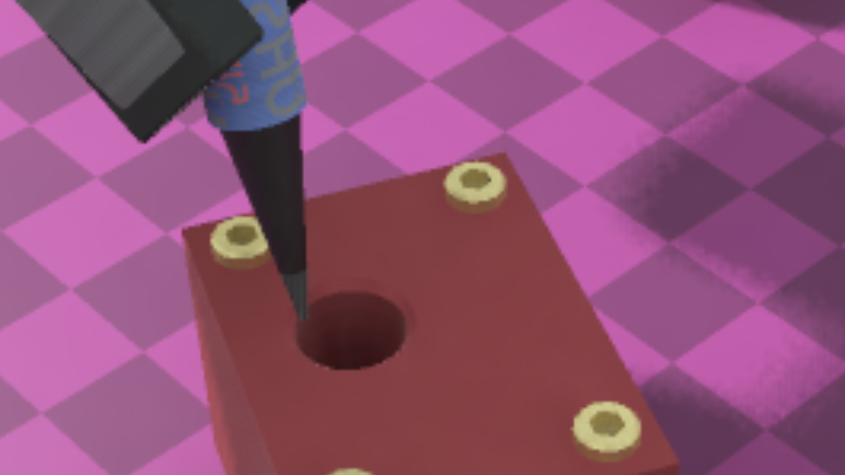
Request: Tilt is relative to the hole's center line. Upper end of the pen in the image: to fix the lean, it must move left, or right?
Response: right
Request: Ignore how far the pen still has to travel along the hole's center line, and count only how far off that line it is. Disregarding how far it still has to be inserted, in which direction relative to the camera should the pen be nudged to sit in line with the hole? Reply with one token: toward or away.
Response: away
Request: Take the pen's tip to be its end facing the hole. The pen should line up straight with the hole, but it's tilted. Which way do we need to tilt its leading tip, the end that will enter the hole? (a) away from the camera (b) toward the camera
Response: a
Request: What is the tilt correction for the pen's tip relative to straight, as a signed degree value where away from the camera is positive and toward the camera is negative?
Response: +16°
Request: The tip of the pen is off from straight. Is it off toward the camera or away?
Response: toward
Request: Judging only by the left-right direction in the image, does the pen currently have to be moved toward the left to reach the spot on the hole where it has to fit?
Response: No
